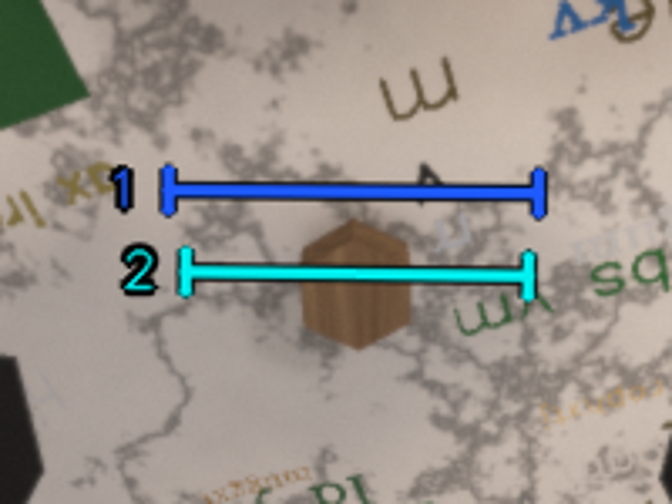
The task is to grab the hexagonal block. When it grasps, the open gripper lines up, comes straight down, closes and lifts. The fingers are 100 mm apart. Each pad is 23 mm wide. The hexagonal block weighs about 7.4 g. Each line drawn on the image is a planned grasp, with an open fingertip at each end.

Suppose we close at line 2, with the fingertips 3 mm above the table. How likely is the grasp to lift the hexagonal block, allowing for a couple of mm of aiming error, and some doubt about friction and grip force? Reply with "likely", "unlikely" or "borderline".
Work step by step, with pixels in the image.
Open fingertips: (185, 271) and (528, 276)
Way in: clear.
The fingers overlap it by 12 mm from their tips.
Width at the pads: 31 mm
Once gripped, the pads press on it head-on.
Weight: about 7.4 g
Center of mass: (356, 285), 2 mm horizontally from the middle of where it's gripped
The pads can hold that.
Answer: likely
